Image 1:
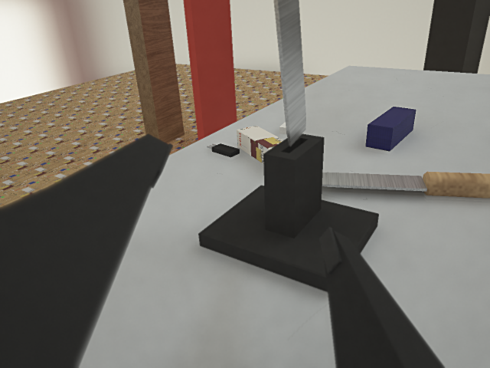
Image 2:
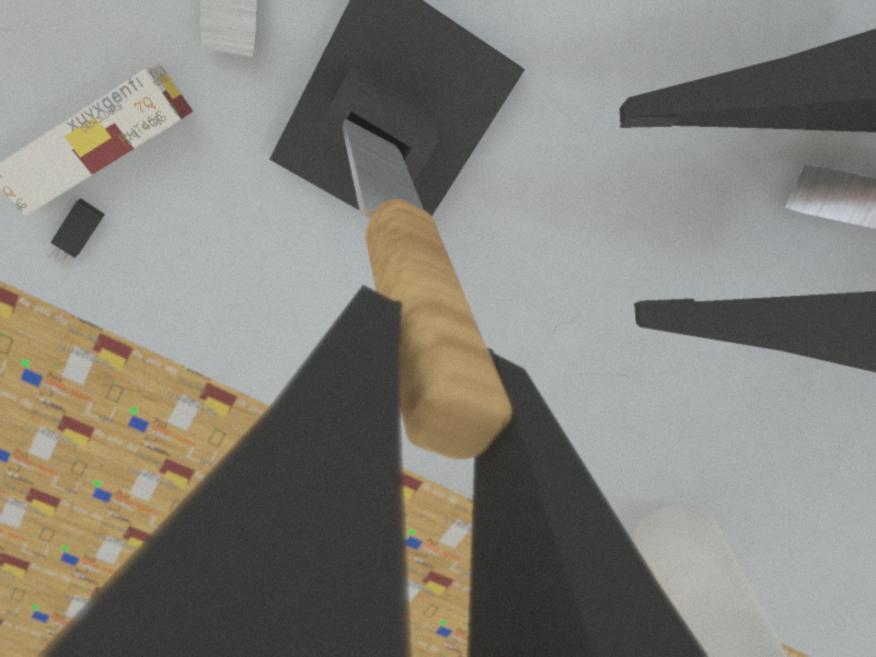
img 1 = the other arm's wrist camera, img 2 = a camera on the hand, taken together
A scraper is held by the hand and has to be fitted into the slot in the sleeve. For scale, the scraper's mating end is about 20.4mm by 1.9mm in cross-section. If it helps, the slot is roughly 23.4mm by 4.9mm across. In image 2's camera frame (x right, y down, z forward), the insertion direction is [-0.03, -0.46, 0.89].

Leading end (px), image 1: (297,137)
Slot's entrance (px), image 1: (295,145)
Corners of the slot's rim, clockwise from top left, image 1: (280,151), (300,137), (308,139), (289,153)
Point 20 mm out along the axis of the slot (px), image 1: (295,108)
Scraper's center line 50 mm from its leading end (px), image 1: (290,43)
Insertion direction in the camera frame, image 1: [0.04, 0.89, 0.46]
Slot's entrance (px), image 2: (378,136)
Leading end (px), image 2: (370,133)
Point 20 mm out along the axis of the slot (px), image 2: (375,150)
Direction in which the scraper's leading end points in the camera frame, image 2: [-0.18, -0.54, 0.82]
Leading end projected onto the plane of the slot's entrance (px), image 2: (370,131)
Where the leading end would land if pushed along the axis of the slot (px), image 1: (297,143)

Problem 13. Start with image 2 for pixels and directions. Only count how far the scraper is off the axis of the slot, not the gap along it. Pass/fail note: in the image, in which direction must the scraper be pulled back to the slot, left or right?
Right

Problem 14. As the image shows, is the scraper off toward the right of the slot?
No

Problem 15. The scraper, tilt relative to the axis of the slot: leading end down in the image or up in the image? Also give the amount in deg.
Up, 6 deg

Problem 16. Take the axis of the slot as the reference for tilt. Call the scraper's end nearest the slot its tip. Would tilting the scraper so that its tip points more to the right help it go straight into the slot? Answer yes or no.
yes

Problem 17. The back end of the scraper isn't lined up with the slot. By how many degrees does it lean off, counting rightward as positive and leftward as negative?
+9°

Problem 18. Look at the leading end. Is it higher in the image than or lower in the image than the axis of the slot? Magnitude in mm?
Higher, 1.5 mm

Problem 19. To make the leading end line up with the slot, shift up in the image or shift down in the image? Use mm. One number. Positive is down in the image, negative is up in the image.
+1.5
